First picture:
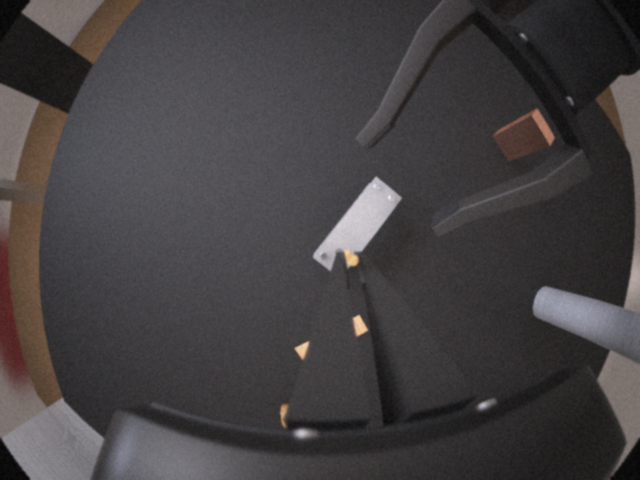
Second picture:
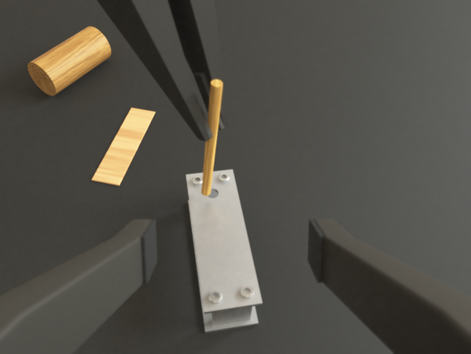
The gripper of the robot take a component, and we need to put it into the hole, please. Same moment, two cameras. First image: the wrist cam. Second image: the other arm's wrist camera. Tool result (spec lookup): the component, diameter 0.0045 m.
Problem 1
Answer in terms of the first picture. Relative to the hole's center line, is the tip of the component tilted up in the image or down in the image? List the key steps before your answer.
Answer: Tip at [346, 253]
50 mm back along its center line: [350, 257]
If it were straight, that would be at [358, 262]
The difference has a component of 4.4 px up in the image
At about 2.13 px/mm, that's 4.4 / 2.13 = 2.1 mm
Its rear end leans asin(2.1 / 50) = 2° that way, so its tip points down in the image
Answer: down
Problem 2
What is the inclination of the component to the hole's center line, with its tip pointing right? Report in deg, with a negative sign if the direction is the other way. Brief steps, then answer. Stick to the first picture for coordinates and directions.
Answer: Tip at [346, 253]
50 mm back along its center line: [350, 257]
If it were straight, that would be at [358, 262]
The difference has a component of 8.1 px left
At about 2.11 px/mm, that's 8.1 / 2.11 = 3.8 mm
Its rear end leans asin(3.8 / 50) = 4° that way, so its tip points right
Answer: 4
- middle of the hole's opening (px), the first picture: [339, 252]
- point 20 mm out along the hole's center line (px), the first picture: [341, 255]
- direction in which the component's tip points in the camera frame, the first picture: [0.08, 0.01, 1.00]
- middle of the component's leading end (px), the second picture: [205, 192]
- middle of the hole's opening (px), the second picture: [212, 193]
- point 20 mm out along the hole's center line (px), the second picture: [212, 167]
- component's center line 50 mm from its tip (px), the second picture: [213, 113]
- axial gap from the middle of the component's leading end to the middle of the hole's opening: 5.4 mm
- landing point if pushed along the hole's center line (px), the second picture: [206, 198]
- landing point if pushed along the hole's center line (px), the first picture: [345, 252]
